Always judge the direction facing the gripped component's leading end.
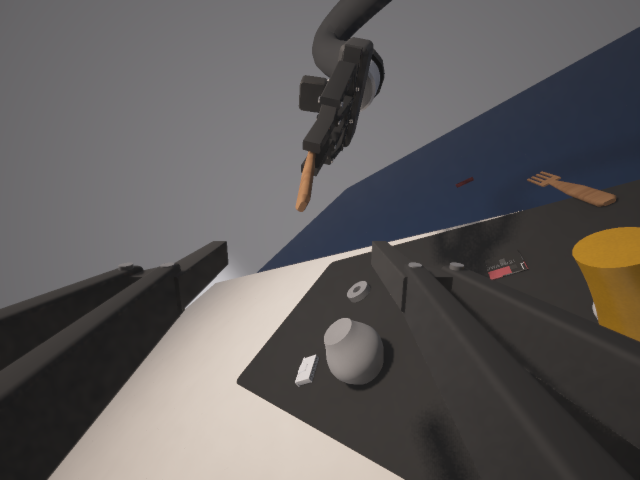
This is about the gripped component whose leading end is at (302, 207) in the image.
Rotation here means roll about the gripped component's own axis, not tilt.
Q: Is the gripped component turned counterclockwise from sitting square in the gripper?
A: No
